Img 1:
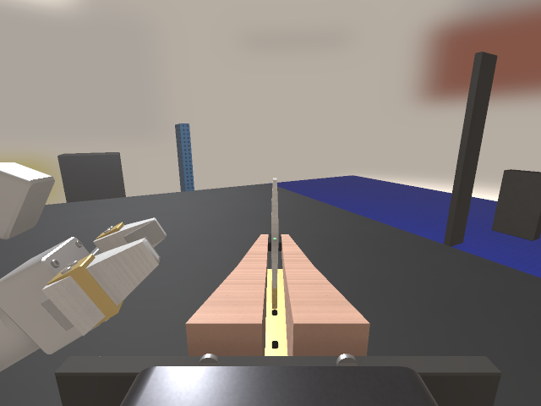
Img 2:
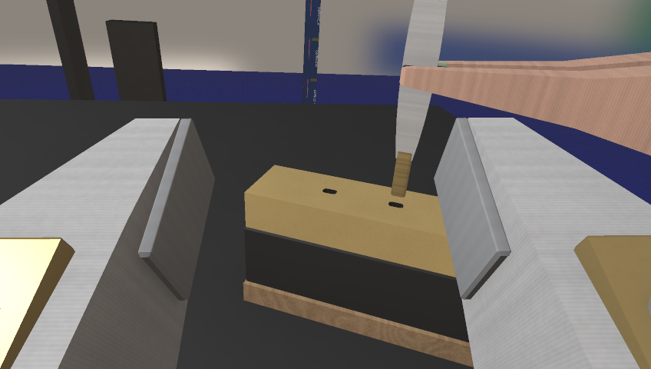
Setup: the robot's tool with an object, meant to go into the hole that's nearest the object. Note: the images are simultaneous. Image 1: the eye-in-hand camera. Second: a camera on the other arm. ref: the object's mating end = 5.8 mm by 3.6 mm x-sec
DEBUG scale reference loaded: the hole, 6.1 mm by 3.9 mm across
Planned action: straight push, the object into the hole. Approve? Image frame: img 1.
Yes. It's lined up and straight, so push it straight in.
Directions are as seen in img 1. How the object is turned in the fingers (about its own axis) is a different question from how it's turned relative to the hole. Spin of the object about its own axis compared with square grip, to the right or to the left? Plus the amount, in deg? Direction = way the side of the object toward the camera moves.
Unclear from this view: somewhere between 9° left and 19° right. A closer look or another angle would help.
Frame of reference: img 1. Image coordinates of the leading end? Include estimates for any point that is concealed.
[274, 306]
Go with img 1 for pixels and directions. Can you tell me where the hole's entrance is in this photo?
[274, 312]
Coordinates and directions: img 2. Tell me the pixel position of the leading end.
[398, 194]
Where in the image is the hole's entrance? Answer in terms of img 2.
[395, 204]
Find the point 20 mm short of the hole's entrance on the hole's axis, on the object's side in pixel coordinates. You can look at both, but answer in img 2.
[403, 160]
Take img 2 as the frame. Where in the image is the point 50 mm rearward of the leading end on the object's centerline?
[419, 67]
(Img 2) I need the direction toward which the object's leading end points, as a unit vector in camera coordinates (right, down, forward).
[-0.06, 0.89, 0.45]
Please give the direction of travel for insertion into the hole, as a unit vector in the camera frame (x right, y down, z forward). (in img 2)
[-0.06, 0.89, 0.46]
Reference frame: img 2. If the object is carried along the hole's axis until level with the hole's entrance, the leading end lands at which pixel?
[396, 204]
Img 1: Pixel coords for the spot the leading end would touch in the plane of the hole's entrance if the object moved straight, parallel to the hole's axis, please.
[274, 312]
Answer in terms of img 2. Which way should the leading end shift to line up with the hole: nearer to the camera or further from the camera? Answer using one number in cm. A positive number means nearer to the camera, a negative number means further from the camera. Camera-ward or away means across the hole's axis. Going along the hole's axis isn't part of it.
0.00
